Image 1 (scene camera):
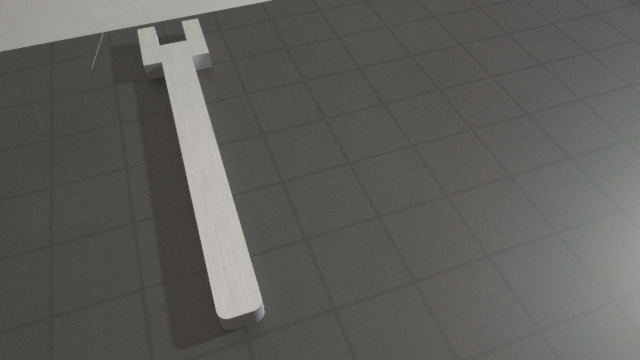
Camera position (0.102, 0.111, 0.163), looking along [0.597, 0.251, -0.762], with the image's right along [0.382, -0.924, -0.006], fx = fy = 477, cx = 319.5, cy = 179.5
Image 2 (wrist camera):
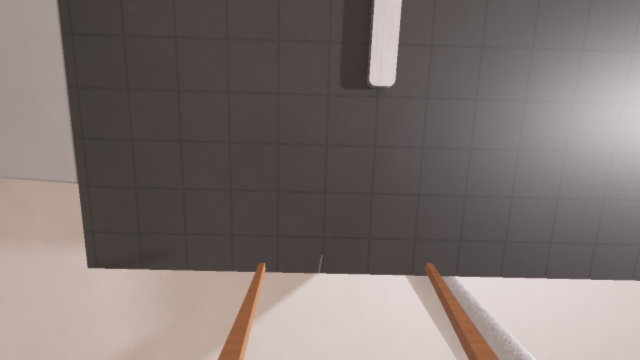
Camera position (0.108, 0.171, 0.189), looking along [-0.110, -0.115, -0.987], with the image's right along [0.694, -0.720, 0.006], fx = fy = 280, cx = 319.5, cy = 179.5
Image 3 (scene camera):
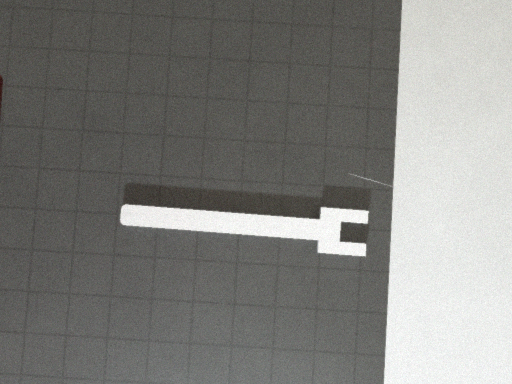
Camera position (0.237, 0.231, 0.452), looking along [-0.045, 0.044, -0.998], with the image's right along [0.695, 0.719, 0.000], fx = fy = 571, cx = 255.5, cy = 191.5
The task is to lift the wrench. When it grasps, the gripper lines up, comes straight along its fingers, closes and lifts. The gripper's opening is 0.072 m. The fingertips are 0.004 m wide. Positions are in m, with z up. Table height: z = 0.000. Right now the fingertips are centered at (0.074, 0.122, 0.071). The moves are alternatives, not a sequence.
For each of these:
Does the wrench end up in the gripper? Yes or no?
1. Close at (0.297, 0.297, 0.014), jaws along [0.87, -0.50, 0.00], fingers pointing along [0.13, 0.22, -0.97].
No
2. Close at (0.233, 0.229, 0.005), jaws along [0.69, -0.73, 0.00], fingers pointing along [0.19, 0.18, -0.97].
Yes
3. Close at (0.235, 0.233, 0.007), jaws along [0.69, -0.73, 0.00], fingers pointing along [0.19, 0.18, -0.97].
Yes
